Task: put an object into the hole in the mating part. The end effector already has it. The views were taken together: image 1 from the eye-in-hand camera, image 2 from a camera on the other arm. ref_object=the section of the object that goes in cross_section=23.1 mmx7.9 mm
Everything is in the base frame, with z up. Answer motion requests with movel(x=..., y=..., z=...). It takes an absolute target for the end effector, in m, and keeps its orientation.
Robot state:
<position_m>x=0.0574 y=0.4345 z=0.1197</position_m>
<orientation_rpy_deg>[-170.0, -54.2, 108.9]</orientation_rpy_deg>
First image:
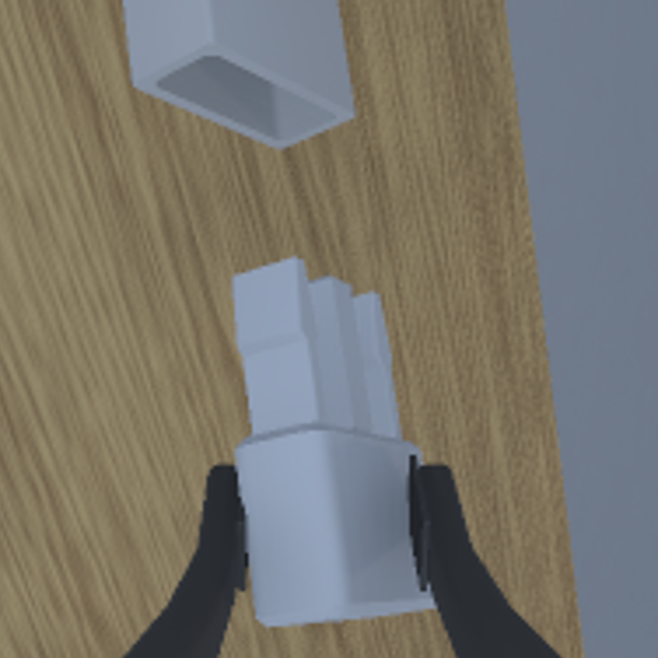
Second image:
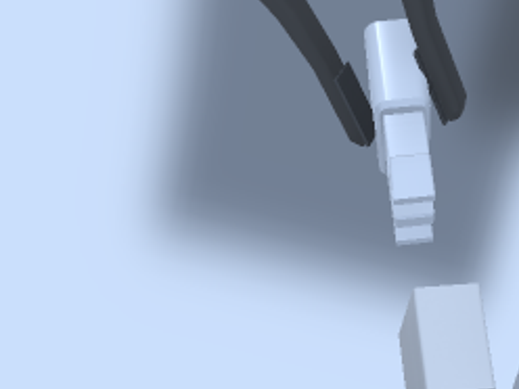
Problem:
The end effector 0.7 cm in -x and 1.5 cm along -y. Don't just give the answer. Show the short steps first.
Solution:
Now at x=0.0574 y=0.4345 z=0.1197
Move by x=-0.0070 y=-0.0150 z=0.0000
x: 0.0574 - 0.0070 = 0.0504
y: 0.4345 - 0.0150 = 0.4195
z: 0.1197 + 0.0000 = 0.1197
Answer: movel(x=0.0504, y=0.4195, z=0.1197)
